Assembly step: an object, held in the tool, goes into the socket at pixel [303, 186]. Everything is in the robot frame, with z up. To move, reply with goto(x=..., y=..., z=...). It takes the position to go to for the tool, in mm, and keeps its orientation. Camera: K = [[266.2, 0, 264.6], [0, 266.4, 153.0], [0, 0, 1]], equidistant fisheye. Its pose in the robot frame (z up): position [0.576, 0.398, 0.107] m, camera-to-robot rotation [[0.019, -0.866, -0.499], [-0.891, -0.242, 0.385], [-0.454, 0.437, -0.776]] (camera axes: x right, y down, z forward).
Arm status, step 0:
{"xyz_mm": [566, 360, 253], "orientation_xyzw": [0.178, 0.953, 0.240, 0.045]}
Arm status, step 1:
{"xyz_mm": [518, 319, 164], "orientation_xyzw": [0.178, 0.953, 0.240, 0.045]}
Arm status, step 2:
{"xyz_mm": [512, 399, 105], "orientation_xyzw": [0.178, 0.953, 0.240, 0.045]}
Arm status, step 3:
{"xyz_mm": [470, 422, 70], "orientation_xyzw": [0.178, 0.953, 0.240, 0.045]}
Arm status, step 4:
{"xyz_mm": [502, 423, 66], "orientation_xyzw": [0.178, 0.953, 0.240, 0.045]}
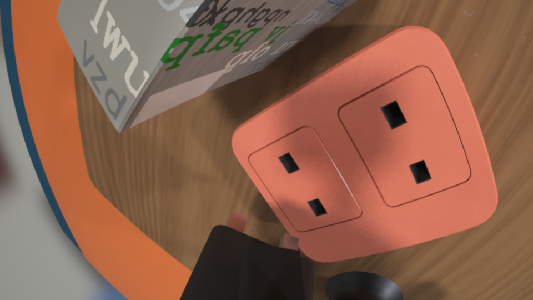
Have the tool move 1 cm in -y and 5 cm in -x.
goto(x=452, y=413, z=66)
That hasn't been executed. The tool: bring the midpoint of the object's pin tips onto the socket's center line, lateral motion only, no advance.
goto(x=516, y=414, z=66)
